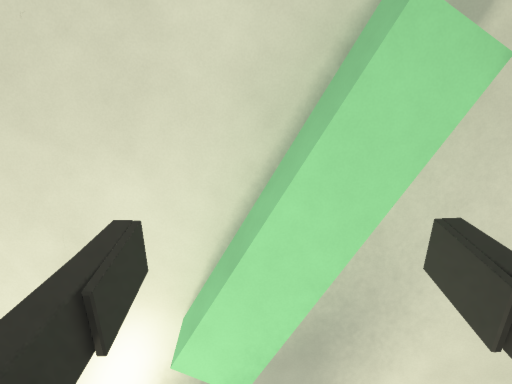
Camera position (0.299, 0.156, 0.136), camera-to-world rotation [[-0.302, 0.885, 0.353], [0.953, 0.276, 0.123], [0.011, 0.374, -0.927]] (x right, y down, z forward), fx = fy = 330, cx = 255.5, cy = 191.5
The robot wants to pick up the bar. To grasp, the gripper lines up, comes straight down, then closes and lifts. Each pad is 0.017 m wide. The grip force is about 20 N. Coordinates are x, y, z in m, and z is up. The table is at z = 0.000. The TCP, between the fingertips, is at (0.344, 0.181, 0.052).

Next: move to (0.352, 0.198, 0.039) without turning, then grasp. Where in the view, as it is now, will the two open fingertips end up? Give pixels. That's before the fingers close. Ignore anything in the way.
(202, 257) and (442, 255)

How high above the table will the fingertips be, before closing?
0.039 m

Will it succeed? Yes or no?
No

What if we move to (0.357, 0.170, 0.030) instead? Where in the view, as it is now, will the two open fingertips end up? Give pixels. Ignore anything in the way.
(127, 237) and (354, 235)

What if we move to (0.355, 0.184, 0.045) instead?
(154, 265) and (407, 263)

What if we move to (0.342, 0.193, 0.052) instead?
(189, 251) and (468, 248)

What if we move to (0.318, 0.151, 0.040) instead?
(71, 124) and (360, 122)

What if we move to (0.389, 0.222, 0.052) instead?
(237, 379) and (469, 377)

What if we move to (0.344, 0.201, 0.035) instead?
(217, 234) and (455, 233)
